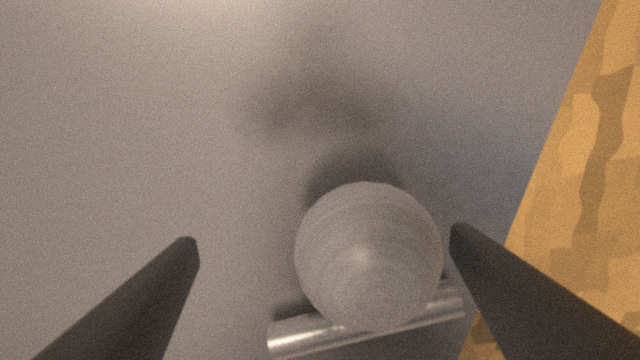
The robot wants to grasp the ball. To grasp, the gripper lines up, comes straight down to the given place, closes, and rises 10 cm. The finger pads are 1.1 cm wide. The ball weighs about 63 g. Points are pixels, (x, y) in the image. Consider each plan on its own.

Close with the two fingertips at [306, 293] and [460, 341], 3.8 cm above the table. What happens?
A finger hits the ball on the way in.

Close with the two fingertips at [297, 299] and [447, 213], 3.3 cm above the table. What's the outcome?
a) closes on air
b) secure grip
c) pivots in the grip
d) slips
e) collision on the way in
b

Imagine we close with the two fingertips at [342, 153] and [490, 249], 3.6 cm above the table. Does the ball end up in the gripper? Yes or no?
No

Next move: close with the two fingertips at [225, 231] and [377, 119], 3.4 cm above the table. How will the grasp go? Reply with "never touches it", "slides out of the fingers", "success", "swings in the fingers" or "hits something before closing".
never touches it

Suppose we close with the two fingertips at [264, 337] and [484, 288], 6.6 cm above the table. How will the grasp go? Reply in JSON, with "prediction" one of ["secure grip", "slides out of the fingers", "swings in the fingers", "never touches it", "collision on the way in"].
{"prediction": "never touches it"}

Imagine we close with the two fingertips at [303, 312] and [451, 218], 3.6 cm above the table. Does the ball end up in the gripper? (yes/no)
yes

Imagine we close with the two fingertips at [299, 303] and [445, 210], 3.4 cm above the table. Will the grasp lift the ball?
Yes

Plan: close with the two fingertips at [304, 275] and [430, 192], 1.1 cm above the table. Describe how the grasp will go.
It's held firmly, and lifts cleanly.
